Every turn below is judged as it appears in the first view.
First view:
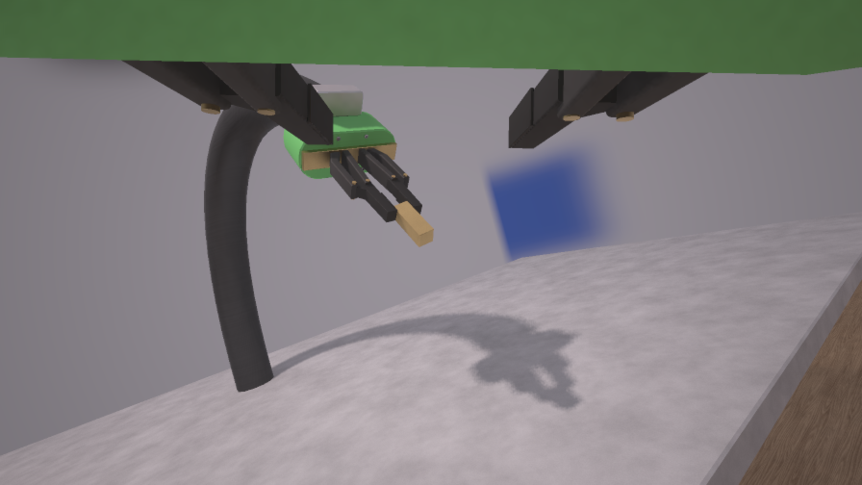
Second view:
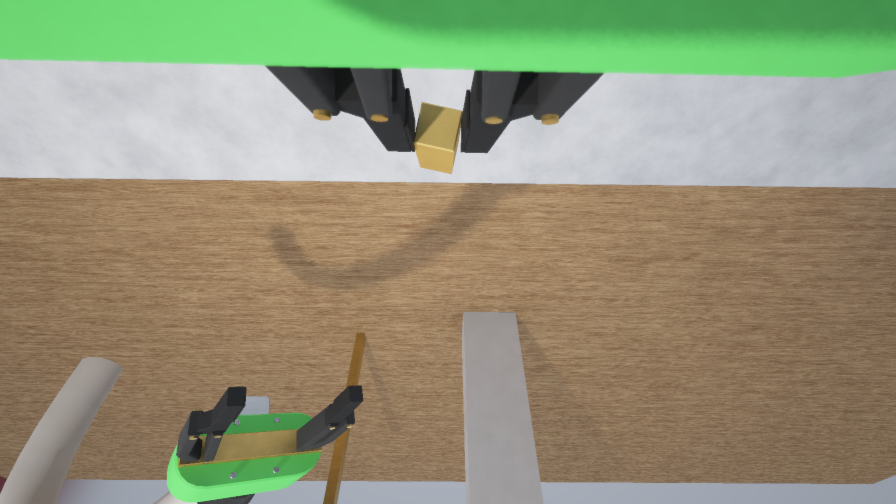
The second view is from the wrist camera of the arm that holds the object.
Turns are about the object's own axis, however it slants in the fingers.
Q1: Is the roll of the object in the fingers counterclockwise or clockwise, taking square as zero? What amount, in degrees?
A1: 11.6° counterclockwise
